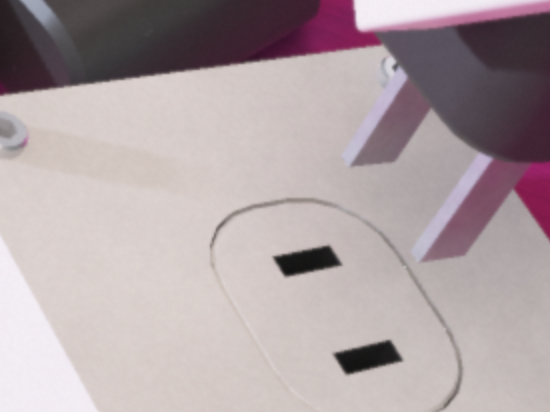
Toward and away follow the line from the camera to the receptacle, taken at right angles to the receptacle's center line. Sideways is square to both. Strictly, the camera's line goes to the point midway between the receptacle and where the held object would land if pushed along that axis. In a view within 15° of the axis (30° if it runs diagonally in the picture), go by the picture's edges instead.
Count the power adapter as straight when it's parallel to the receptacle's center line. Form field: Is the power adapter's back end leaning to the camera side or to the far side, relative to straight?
The back end leans 6° to the far side.
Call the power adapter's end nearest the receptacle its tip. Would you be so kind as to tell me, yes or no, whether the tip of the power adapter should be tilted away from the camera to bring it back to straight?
Yes
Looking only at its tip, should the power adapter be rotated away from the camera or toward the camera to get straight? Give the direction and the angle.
Away from the camera, 6°
